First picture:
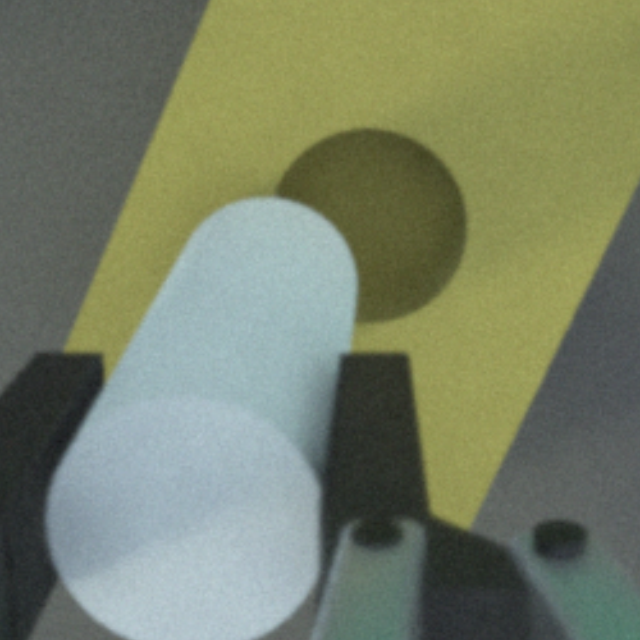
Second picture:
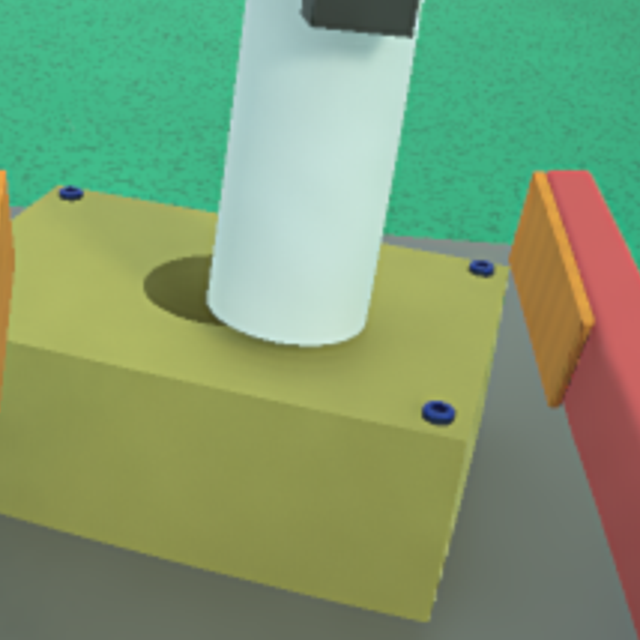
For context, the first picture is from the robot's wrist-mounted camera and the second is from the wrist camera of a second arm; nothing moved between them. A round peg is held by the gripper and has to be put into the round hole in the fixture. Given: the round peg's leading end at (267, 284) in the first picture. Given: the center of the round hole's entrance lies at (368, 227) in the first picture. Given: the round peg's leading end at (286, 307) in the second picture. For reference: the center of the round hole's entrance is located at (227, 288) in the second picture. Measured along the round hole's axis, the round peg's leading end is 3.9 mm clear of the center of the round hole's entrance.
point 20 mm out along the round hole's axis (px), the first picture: (364, 254)
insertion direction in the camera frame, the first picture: [0.00, -0.20, 0.98]
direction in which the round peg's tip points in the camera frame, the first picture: [0.00, -0.25, 0.97]
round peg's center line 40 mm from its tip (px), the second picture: (321, 88)
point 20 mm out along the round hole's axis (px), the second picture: (235, 188)
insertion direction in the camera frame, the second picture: [-0.05, 0.92, 0.39]
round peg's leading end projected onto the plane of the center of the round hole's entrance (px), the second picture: (284, 327)
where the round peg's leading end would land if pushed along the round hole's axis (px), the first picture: (270, 278)
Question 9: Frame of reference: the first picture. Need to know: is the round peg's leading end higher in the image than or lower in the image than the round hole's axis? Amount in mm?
lower, 8 mm
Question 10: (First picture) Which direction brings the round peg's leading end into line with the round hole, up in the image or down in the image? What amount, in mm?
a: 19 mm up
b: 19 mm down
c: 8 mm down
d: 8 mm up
d
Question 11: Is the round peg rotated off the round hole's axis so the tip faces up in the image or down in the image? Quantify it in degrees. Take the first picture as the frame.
up, 3°
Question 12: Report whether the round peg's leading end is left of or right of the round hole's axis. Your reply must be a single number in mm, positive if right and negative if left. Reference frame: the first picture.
-16
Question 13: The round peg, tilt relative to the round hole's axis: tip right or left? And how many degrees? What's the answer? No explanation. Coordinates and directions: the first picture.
0°
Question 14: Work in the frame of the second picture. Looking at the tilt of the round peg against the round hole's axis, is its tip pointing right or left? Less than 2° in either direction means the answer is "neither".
left
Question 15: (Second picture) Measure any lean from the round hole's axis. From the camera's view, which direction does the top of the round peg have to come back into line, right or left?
Left
